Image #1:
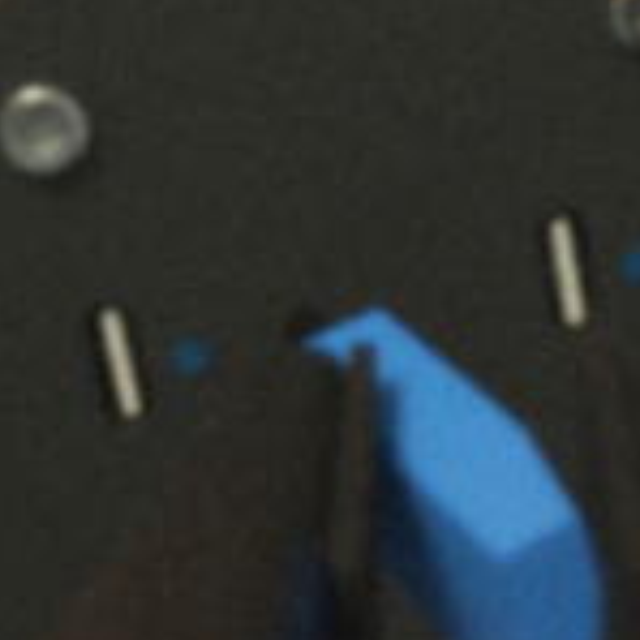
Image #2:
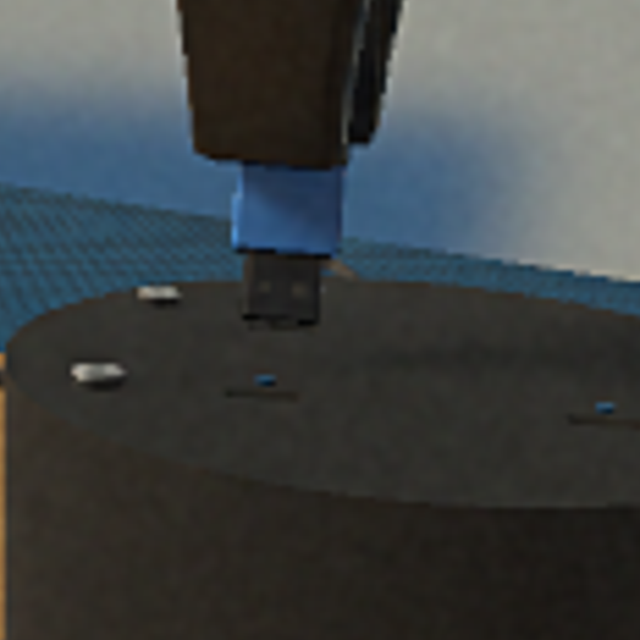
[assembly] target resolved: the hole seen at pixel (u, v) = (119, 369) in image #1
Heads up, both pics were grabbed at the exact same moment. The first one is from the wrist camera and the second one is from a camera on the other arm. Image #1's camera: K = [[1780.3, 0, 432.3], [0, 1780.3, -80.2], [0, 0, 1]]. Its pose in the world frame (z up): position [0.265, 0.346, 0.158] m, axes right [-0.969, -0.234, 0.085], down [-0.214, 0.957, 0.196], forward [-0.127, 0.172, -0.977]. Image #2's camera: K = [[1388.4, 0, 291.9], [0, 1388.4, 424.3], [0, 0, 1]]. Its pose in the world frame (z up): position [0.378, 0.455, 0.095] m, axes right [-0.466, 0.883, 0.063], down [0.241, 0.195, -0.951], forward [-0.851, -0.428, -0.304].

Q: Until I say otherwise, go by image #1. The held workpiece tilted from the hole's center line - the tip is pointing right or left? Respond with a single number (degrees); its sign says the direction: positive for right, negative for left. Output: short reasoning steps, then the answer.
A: Tip at [315, 369]
20 mm back along its center line: [463, 515]
If it were straight, that would be at [324, 556]
The difference has a component of 137.4 px right
At about 20.84 px/mm, that's 137.4 / 20.84 = 6.6 mm
Its back end leans asin(6.6 / 20) = 19° that way, so its tip points left
Answer: -19

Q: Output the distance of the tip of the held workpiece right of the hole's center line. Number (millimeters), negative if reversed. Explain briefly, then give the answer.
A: Tip at [315, 369], hole at [119, 369]
Gap along the axis ≈ 4.5 mm
Pushed straight in, it lands at [313, 336]
Its miss has a component of 191.3 px right
Scale that way ≈ 16.59 px/mm
Offset = 191.3 / 16.59 = 11.5 mm
Answer: 11.5

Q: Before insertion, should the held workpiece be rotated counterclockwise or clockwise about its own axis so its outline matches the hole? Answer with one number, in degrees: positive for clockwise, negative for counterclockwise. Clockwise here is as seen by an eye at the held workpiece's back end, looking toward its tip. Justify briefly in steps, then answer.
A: Across its tip, its midline runs from [296, 378] to [334, 360]
Matched to the hole, that would run from [295, 376] to [335, 362]
So it's rolled about 5° counterclockwise
Answer: 5

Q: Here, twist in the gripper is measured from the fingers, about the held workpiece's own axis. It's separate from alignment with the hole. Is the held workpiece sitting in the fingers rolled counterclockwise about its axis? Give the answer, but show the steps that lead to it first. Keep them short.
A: Across its tip, its midline runs from [296, 378] to [334, 360]
Square in the fingers, that would run from [295, 372] to [335, 366]
So it's rolled about 16° counterclockwise
Answer: yes

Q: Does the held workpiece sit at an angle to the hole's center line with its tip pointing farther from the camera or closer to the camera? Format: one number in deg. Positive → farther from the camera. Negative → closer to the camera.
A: 5

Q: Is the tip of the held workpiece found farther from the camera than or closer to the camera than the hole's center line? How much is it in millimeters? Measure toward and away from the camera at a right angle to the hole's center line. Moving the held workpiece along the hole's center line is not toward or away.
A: closer, 2.8 mm

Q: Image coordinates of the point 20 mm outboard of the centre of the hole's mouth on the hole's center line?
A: [84, 548]

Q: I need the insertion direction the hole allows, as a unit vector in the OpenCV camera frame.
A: [-0.08, -0.20, 0.98]

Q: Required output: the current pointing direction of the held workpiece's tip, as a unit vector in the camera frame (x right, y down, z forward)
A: [-0.41, -0.12, 0.90]

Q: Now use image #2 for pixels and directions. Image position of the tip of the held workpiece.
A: [278, 321]

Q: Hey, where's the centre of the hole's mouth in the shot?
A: [261, 394]

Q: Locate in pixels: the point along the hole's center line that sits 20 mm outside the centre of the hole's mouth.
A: [273, 187]

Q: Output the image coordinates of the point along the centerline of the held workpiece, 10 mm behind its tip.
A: [287, 226]

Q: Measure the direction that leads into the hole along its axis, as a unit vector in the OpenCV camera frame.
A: [-0.06, 0.95, 0.30]

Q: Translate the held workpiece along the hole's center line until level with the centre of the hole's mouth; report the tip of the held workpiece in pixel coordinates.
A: [276, 363]

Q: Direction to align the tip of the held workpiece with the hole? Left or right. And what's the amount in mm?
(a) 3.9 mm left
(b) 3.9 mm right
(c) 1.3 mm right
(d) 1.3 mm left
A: d

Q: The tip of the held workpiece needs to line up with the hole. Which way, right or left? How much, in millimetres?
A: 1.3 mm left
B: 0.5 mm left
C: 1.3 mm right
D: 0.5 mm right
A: A
